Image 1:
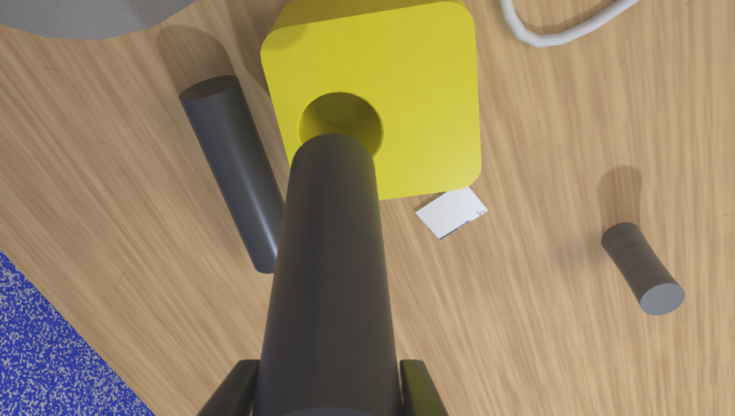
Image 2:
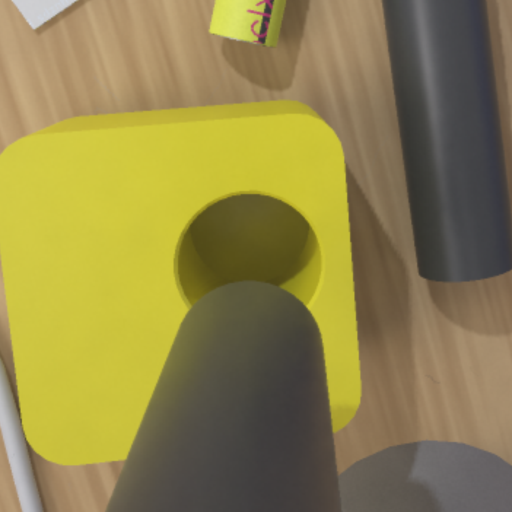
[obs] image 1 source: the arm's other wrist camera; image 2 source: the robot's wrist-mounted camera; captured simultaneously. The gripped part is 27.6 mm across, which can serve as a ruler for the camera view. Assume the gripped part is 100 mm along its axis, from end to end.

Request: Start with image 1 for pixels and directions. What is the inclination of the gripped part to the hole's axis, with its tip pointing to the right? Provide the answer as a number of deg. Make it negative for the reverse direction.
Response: -3

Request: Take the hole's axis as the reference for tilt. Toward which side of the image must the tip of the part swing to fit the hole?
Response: Right

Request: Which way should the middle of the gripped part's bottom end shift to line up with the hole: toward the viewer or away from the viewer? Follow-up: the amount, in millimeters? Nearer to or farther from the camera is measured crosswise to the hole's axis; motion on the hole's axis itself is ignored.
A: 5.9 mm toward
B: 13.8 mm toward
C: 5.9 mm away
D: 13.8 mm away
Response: C
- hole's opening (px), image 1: [340, 132]
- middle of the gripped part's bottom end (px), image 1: [333, 171]
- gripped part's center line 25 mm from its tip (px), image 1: [332, 214]
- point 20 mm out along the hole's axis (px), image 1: [337, 155]
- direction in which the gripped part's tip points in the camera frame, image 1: [-0.05, -0.55, 0.84]
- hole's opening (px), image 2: [250, 265]
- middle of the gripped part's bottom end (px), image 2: [249, 353]
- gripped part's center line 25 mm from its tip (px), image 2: [241, 406]
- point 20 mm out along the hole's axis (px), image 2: [250, 288]
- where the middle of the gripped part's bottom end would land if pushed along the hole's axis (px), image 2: [249, 290]
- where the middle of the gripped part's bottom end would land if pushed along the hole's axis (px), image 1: [339, 118]
